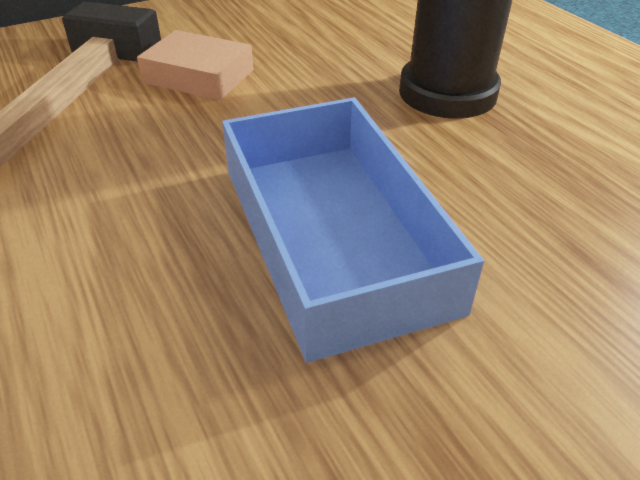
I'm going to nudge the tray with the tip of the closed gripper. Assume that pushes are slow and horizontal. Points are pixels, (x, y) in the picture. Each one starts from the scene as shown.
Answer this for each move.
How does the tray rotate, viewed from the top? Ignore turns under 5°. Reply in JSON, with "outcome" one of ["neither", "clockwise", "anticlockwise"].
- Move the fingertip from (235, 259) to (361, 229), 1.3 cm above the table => {"outcome": "anticlockwise"}
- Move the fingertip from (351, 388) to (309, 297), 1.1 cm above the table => {"outcome": "clockwise"}
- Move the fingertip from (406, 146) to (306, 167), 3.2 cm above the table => {"outcome": "anticlockwise"}
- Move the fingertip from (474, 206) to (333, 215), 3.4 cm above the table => {"outcome": "clockwise"}
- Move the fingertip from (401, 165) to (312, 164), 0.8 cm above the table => {"outcome": "anticlockwise"}
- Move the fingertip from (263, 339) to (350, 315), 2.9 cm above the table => {"outcome": "anticlockwise"}
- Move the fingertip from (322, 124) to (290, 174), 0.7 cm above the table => {"outcome": "anticlockwise"}
